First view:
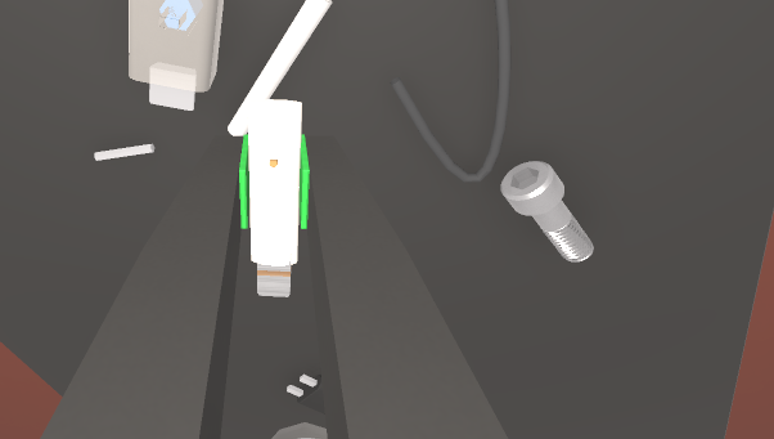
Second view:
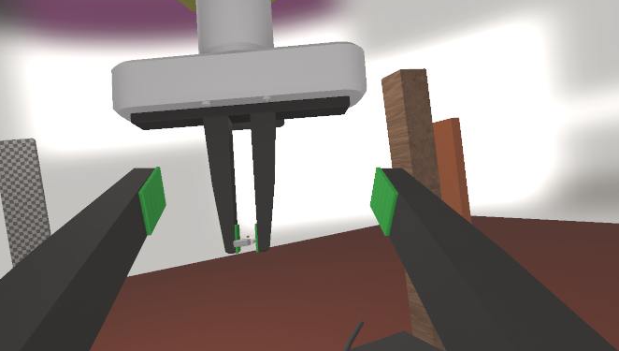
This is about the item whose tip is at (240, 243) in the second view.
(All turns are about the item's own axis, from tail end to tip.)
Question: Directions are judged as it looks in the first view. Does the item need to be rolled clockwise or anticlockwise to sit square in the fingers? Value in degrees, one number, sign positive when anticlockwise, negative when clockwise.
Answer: 4
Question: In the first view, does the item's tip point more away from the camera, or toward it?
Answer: Away
